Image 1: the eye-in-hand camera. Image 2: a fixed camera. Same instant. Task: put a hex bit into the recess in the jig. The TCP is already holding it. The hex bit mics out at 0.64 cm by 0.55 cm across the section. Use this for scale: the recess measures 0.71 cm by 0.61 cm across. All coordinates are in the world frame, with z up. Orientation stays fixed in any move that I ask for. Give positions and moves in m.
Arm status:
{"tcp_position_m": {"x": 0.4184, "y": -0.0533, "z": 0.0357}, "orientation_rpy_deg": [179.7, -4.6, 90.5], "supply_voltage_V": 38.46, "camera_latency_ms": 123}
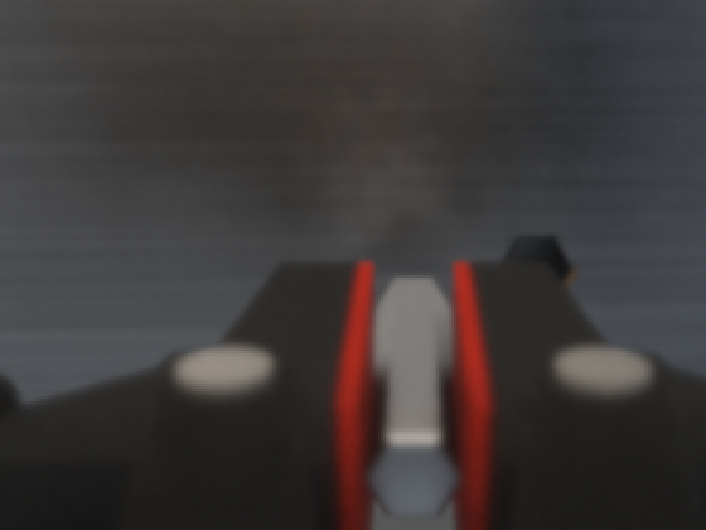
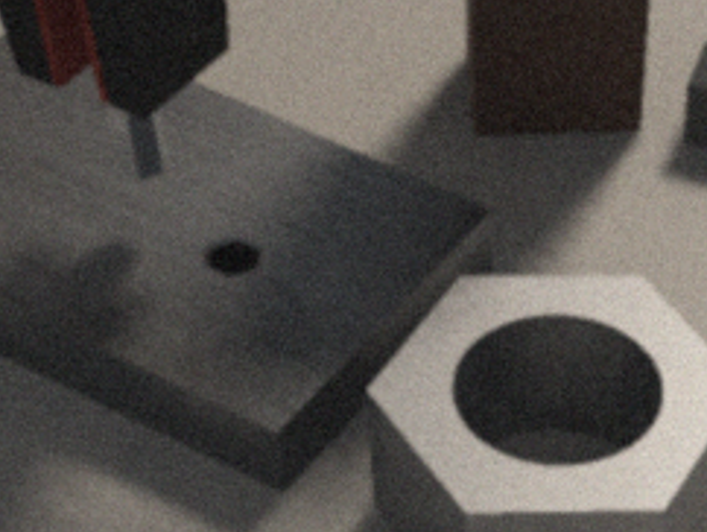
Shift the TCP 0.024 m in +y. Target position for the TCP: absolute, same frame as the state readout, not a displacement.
{"x": 0.4184, "y": -0.0293, "z": 0.0357}
